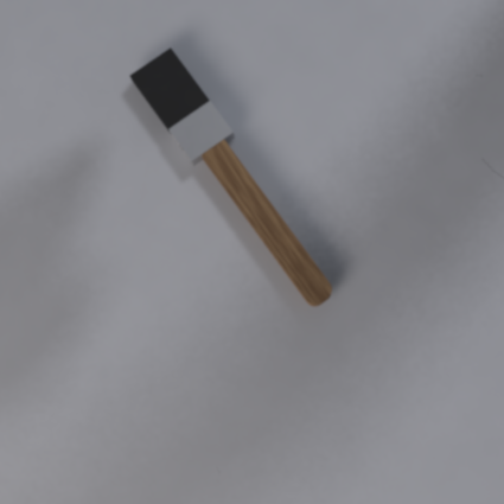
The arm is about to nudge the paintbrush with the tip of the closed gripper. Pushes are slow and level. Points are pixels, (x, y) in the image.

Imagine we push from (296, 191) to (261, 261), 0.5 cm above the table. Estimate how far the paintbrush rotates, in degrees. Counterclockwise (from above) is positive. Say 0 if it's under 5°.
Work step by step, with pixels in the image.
In the image, it goes mostly down.
The center of mass is at (224, 163).
The push's line passes right of the center of mass.
Pushing down, right of the center of mass, turns it clockwise.
Answer: -16
